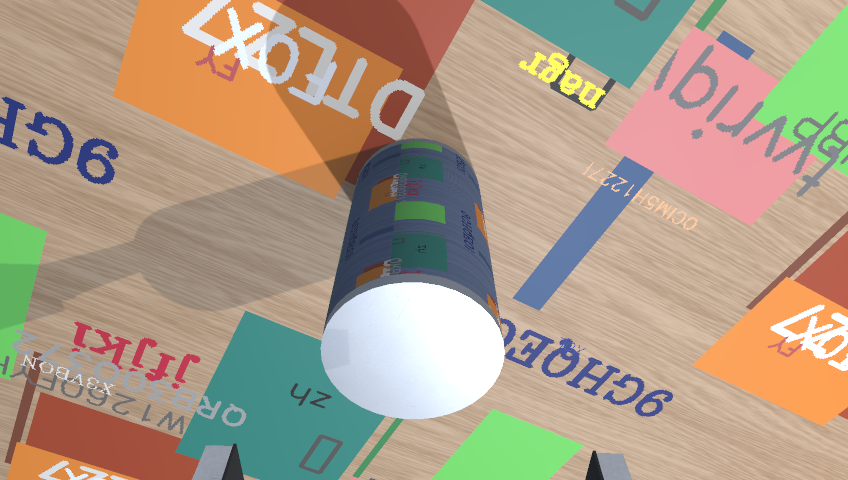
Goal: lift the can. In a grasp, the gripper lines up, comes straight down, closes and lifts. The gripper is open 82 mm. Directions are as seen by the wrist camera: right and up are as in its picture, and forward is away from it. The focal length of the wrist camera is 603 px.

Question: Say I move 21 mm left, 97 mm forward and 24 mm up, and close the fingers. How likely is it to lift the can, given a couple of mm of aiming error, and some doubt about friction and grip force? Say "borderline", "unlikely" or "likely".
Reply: unlikely

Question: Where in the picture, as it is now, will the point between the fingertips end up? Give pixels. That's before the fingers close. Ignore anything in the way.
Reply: [364, 314]

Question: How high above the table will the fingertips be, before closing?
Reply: 96 mm
